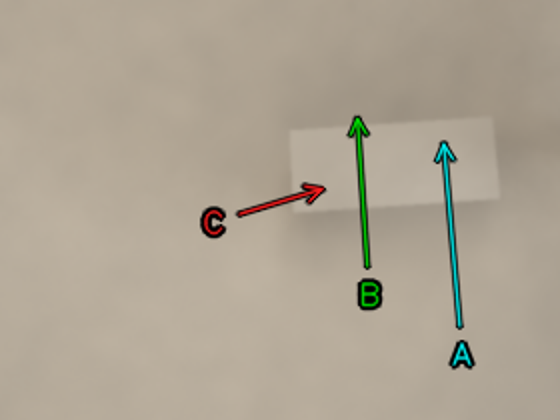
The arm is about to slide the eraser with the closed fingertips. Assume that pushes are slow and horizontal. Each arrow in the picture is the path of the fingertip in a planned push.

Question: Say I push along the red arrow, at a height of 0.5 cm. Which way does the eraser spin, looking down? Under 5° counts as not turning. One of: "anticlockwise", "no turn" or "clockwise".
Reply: no turn
